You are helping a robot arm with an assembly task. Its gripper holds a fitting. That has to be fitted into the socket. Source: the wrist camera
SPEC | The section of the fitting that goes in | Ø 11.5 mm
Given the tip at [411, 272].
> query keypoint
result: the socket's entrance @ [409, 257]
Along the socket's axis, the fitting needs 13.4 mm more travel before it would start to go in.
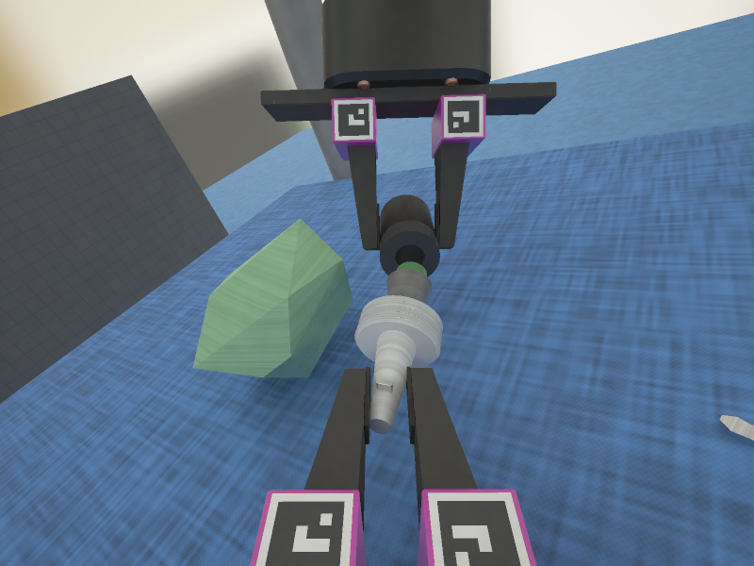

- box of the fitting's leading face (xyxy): [397, 261, 426, 282]
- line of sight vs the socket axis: 31.2°
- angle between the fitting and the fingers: 15.9°
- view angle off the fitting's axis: 44.4°
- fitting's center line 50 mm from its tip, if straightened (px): [423, 373]
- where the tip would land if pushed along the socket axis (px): [409, 254]
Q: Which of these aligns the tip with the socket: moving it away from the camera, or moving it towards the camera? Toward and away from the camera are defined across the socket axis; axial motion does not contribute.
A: away
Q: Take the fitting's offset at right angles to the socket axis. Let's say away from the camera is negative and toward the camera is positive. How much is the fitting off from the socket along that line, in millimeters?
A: +1.7 mm
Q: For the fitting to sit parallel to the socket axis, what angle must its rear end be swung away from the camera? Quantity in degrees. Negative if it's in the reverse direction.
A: -9.6
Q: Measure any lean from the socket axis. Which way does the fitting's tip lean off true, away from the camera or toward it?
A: Toward
